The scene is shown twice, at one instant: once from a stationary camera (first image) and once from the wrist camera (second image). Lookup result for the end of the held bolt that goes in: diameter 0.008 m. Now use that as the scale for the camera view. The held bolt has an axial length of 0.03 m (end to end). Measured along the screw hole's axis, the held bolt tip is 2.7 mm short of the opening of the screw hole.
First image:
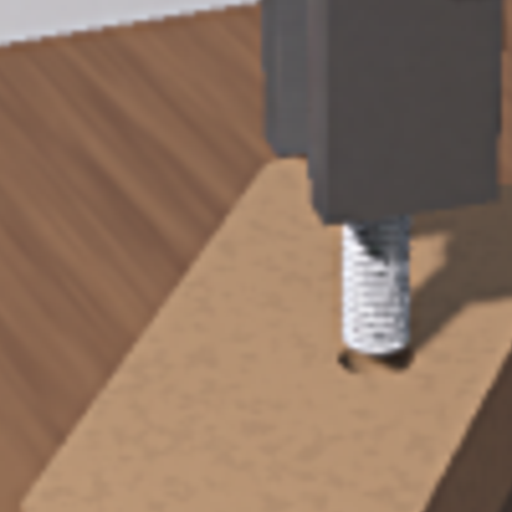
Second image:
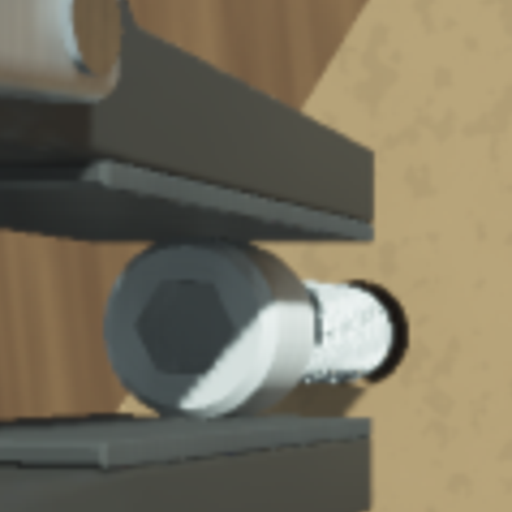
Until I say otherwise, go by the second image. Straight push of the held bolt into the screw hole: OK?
Yes. It's lined up and straight, so guide it straight in.
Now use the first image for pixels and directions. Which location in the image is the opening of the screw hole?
(376, 358)
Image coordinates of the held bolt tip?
(376, 338)
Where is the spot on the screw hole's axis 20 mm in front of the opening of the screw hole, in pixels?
(378, 206)
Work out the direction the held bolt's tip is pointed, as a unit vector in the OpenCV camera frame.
[0.02, 0.85, 0.52]
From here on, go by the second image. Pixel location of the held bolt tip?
(346, 334)
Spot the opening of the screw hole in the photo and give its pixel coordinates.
(357, 333)
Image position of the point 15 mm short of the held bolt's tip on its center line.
(274, 331)
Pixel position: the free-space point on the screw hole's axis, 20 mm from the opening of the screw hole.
(262, 329)
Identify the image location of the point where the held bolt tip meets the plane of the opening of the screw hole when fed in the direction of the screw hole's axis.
(357, 335)
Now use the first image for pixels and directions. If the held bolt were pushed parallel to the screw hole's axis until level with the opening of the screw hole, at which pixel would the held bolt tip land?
(376, 358)
